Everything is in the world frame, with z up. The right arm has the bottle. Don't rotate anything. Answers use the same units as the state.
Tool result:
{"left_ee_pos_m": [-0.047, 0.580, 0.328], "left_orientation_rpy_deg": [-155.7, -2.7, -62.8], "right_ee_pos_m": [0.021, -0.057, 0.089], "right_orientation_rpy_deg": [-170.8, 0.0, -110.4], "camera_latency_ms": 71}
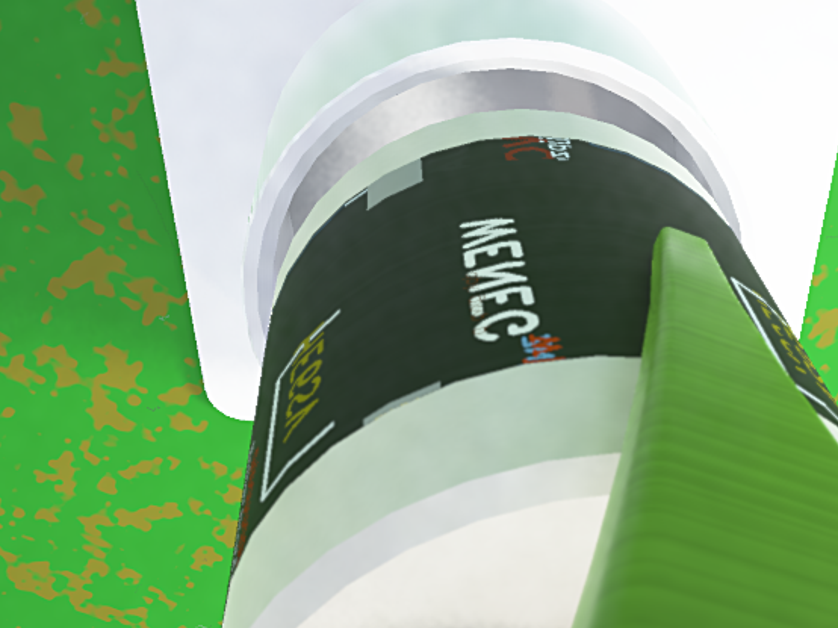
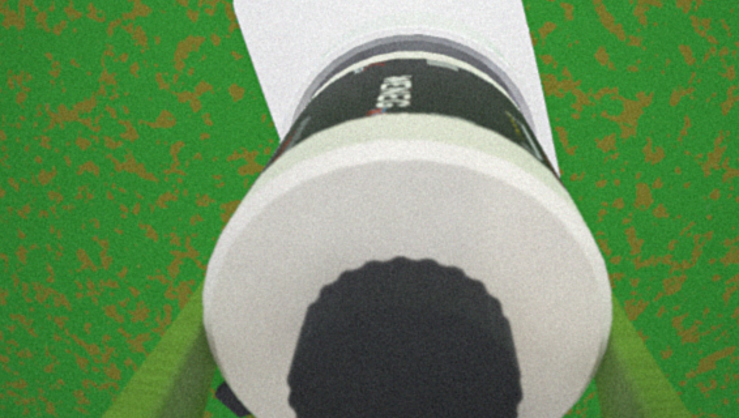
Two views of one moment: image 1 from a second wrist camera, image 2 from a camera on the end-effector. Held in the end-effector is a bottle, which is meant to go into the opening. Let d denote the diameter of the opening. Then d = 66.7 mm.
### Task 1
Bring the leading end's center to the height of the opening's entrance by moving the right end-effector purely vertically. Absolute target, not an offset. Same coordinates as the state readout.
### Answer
[0.021, -0.057, 0.079]
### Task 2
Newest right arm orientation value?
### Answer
[-170.8, 0.0, -110.4]
